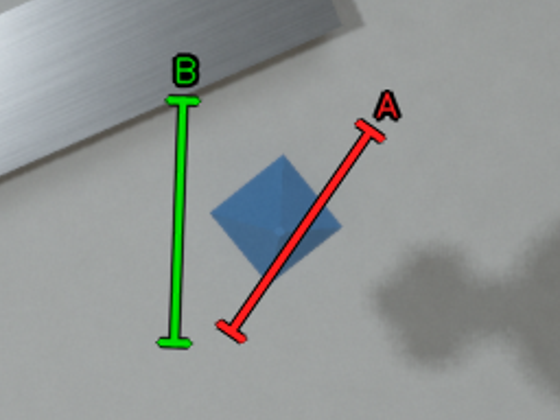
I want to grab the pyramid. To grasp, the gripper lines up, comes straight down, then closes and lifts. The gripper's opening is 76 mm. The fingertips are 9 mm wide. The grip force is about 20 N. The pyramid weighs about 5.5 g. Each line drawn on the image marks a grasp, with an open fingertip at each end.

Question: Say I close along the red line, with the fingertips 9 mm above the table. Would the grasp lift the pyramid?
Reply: No.
